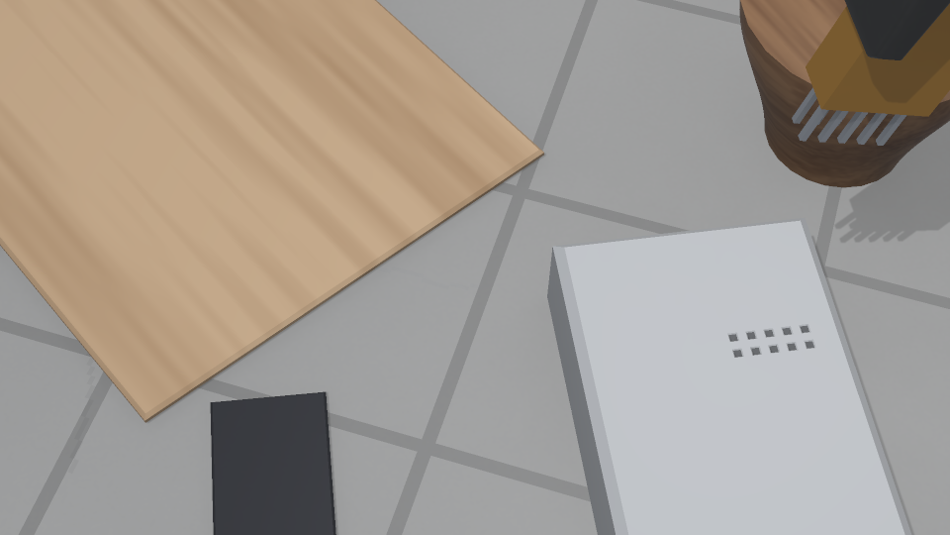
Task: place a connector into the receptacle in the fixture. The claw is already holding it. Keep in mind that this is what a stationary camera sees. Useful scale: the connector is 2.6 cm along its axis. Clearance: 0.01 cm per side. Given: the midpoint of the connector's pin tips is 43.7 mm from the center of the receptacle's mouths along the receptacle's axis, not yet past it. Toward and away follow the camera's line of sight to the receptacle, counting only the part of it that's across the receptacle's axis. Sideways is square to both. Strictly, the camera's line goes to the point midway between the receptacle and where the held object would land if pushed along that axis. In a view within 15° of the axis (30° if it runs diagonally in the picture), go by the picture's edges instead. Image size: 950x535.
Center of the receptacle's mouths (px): [771, 340]
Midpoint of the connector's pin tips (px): [837, 131]
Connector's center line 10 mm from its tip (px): [880, 73]
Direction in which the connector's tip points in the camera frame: [-0.28, 0.57, 0.77]
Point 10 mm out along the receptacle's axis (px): [785, 300]
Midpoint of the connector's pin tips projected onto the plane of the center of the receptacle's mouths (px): [769, 333]
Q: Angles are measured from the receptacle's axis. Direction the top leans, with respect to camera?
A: Away from the camera.
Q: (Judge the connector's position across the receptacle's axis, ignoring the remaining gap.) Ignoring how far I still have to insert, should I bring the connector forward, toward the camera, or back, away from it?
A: I should bring it forward.
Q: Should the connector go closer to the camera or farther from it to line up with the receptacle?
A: Closer
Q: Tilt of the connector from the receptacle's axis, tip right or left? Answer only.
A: Left
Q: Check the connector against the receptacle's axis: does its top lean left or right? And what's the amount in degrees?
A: 14 degrees right
